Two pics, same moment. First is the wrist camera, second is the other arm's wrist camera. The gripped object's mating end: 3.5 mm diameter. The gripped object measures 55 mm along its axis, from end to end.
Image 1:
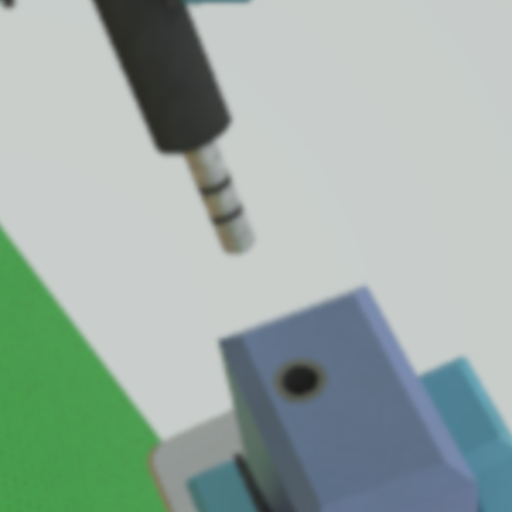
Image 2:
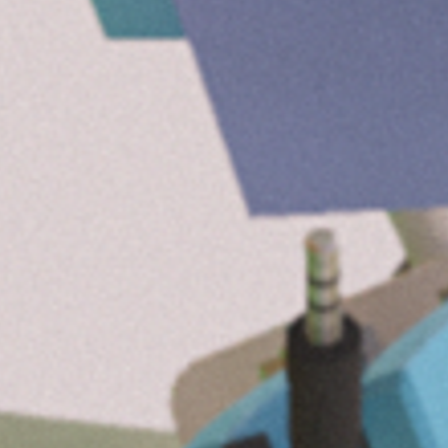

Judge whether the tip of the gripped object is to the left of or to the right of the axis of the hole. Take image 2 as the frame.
Left

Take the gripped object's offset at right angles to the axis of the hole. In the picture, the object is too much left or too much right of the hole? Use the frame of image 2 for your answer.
Too much left

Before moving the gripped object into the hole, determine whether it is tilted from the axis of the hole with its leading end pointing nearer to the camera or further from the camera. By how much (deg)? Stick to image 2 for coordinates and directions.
19.3 deg further

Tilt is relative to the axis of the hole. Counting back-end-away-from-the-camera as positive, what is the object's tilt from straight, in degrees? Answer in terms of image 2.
-19.3 degrees

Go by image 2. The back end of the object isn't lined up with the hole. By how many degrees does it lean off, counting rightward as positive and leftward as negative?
-9.6°
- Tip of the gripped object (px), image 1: (240, 247)
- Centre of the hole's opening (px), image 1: (299, 380)
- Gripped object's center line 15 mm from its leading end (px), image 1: (189, 123)
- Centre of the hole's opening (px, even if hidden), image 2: (331, 99)
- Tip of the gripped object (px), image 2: (322, 236)
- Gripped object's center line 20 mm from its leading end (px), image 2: (323, 374)
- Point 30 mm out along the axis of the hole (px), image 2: (363, 248)
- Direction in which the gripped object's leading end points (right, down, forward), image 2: [-0.02, -0.62, -0.78]
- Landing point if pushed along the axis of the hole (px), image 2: (289, 110)
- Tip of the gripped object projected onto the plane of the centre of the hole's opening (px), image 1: (268, 386)

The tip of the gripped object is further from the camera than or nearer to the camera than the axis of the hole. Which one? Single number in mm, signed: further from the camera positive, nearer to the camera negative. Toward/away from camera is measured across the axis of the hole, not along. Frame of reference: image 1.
0.0

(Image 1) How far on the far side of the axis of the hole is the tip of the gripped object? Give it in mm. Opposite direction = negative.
0.0

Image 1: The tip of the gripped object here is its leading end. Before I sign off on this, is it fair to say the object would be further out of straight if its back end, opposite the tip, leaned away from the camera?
Yes

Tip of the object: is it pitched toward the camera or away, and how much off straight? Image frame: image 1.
Toward, 19.2°
